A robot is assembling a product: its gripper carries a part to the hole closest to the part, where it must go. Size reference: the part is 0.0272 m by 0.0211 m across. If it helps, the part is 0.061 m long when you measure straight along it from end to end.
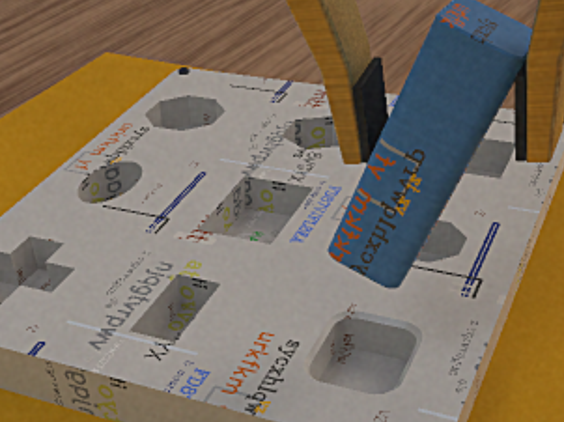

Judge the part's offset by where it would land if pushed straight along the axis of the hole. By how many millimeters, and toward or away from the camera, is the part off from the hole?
2 mm away from the camera.
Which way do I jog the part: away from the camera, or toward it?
toward
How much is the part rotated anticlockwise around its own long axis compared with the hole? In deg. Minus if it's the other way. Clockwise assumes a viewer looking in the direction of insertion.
0
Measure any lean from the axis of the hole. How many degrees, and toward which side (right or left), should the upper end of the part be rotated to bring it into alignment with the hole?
21° to the left
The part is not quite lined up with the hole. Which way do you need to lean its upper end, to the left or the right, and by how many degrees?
To the left, 21°
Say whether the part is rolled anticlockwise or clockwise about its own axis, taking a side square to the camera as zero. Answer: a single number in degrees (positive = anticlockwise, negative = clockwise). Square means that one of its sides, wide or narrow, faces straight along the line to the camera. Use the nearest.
-4
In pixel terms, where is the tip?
(373,253)
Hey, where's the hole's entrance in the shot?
(363,350)
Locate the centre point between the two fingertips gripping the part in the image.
(449,146)
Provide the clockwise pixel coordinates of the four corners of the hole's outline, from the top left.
(340,310), (422,328), (390,395), (302,373)
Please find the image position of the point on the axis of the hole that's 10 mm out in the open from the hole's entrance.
(365,322)
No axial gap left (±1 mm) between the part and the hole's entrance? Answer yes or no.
no
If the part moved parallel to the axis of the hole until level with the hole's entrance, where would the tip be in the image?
(367,345)
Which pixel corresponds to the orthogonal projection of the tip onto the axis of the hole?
(369,258)
